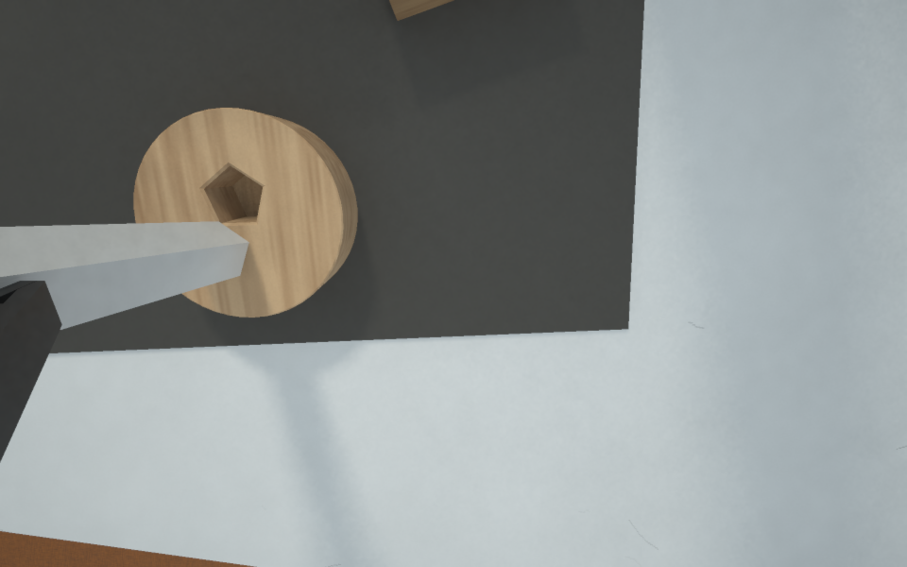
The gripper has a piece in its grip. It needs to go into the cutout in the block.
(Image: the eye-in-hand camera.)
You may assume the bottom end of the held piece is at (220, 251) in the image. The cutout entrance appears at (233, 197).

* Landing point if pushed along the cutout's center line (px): (222, 251)

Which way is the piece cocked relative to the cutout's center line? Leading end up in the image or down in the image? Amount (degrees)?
5° down

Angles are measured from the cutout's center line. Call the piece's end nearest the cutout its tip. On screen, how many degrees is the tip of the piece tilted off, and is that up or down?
5°, down

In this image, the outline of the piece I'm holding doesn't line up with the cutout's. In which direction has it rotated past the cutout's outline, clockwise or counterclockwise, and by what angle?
Clockwise, 2°.

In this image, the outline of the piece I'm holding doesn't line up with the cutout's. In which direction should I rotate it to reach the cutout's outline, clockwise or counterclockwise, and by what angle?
Counterclockwise, 2°.
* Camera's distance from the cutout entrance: 20.0 cm

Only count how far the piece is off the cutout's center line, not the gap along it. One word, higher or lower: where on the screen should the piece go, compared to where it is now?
higher

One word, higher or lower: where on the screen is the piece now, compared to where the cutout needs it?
lower

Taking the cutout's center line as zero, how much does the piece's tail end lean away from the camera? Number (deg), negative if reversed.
-3

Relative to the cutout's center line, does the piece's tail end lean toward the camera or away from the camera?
Toward
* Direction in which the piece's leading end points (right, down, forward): [-0.03, -0.14, 0.99]
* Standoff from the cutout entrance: 1 mm
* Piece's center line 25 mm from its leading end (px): (186, 257)

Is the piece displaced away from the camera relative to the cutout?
Yes
